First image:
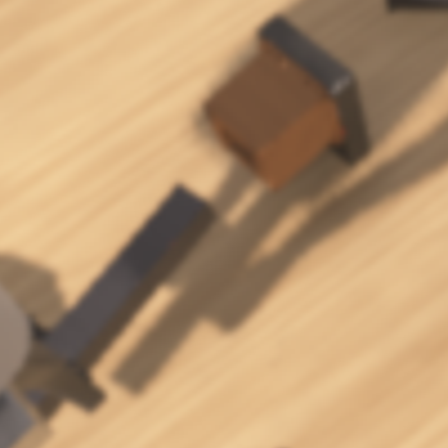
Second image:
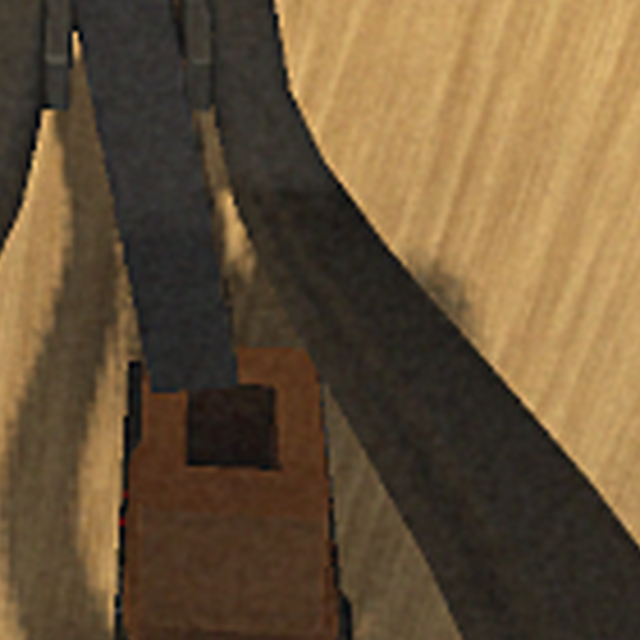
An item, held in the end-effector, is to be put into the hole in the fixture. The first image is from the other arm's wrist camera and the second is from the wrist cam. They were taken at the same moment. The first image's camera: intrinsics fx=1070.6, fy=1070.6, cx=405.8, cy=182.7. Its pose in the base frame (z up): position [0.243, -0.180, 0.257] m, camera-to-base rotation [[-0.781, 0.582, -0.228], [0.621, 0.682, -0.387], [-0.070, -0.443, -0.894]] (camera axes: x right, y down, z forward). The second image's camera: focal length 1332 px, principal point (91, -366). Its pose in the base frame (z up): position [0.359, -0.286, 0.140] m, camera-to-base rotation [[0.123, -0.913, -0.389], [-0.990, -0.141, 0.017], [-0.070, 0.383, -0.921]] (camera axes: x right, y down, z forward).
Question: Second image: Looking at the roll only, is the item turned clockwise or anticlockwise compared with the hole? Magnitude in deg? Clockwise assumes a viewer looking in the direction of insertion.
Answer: 3 degrees anticlockwise
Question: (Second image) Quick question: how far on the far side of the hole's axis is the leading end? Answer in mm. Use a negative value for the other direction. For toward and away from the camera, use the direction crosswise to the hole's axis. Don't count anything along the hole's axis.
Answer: -3.9
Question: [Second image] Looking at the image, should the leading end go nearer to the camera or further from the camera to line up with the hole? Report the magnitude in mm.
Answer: 3.9 mm further
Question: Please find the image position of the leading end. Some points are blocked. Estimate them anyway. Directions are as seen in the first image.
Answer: (198, 199)
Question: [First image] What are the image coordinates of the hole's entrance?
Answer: (238, 149)
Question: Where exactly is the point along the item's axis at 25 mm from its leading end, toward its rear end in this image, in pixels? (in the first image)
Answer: (129, 281)
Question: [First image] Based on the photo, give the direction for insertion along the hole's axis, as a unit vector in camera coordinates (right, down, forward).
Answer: [0.69, -0.67, 0.28]
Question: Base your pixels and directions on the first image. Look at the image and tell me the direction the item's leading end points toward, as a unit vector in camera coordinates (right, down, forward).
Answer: [0.57, -0.75, 0.33]
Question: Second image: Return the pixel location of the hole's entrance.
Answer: (231, 424)
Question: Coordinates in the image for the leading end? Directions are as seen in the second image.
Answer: (192, 351)
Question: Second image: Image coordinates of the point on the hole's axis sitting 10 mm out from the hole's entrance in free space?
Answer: (234, 365)
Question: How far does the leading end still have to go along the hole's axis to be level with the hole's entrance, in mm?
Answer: 16.7 mm
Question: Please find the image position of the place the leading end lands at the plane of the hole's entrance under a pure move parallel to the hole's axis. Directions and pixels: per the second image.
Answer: (190, 451)
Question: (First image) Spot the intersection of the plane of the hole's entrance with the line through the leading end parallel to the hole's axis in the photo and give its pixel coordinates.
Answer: (249, 153)
